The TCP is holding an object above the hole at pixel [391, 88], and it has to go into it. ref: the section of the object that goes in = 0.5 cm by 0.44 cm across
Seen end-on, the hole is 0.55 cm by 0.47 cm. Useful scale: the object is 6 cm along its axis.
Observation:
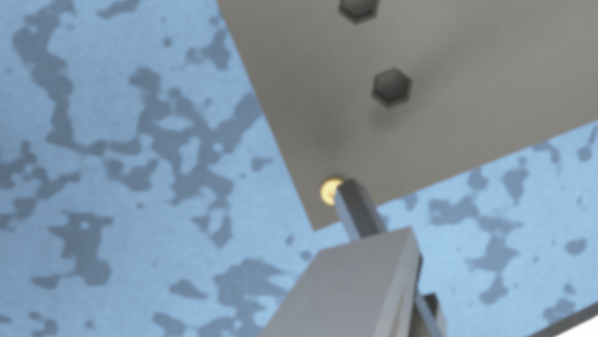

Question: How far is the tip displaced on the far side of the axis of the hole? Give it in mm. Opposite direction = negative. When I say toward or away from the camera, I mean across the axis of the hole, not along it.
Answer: +10.9
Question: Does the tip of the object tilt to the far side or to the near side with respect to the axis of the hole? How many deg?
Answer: Far side, 3°
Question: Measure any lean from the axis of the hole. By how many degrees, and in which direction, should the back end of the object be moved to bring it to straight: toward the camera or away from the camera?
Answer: 3°, away from the camera
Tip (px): [348, 193]
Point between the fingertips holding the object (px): [383, 287]
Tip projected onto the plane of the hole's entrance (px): [347, 160]
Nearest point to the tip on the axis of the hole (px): [396, 116]
